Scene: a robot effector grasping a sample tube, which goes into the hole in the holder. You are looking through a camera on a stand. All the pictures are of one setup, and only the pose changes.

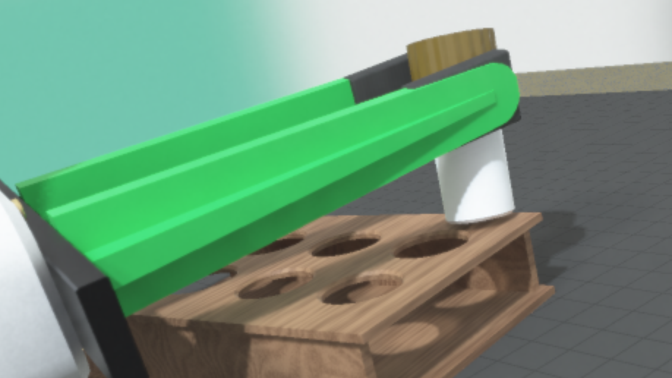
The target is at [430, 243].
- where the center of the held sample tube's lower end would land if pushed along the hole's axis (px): [481, 222]

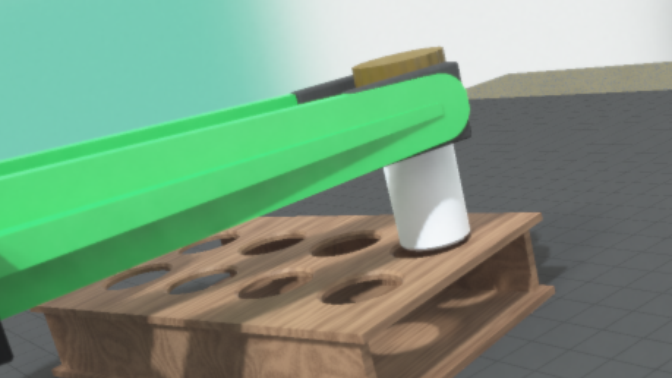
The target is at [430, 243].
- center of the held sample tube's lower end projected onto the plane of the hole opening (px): [435, 240]

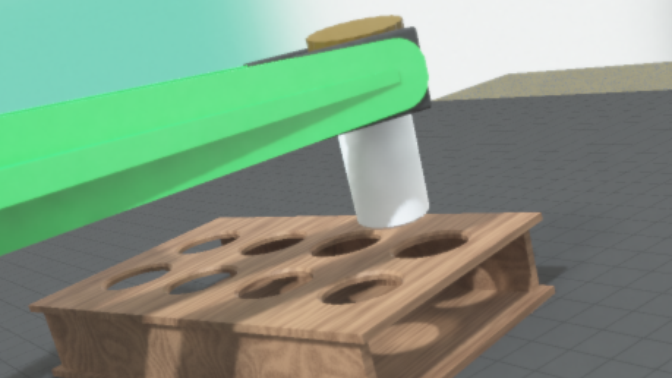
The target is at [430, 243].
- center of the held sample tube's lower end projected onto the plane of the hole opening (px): [402, 253]

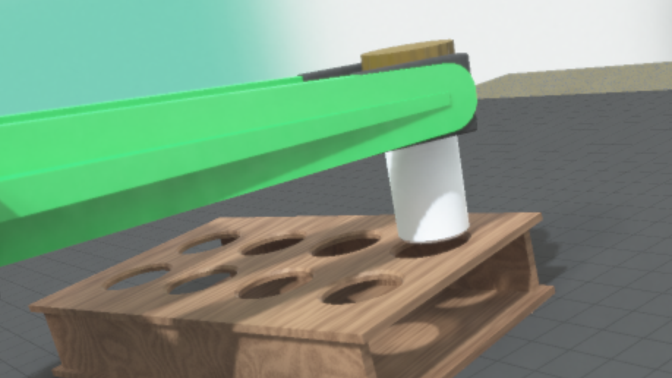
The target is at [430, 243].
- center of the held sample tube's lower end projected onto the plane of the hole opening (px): [435, 241]

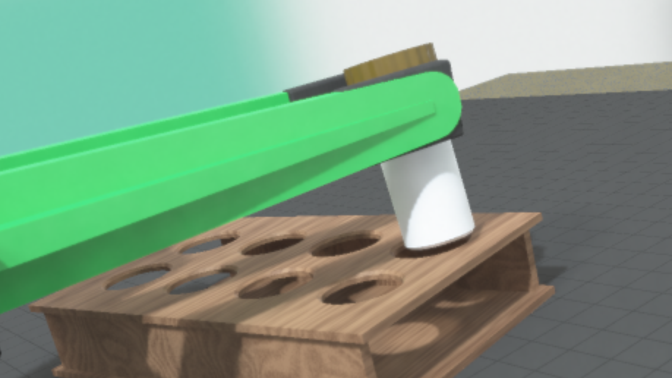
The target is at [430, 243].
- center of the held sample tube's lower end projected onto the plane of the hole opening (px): [442, 244]

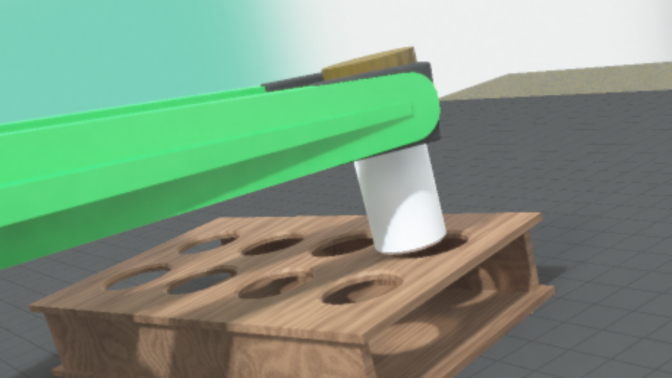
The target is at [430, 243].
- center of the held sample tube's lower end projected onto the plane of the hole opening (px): [413, 250]

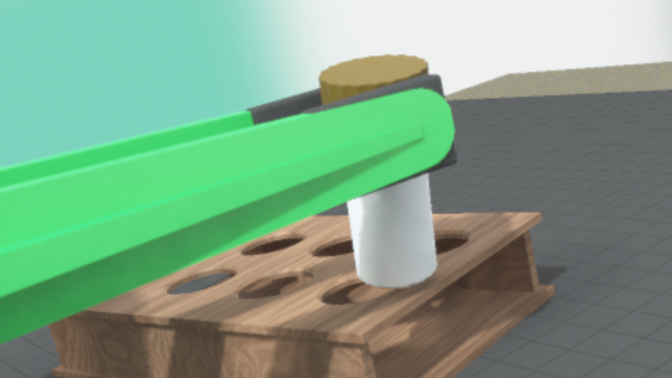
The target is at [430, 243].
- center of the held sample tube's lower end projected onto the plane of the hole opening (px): [400, 283]

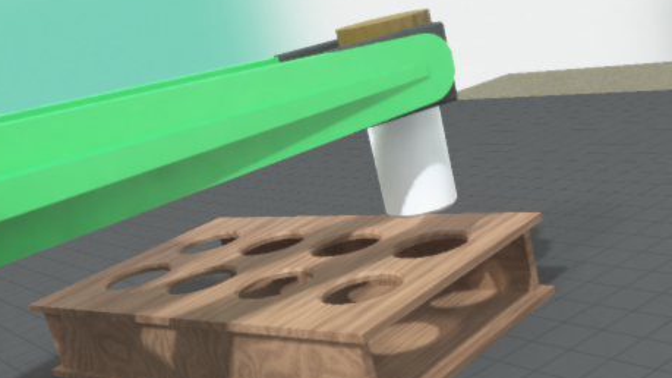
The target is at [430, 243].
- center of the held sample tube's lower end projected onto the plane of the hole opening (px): [430, 243]
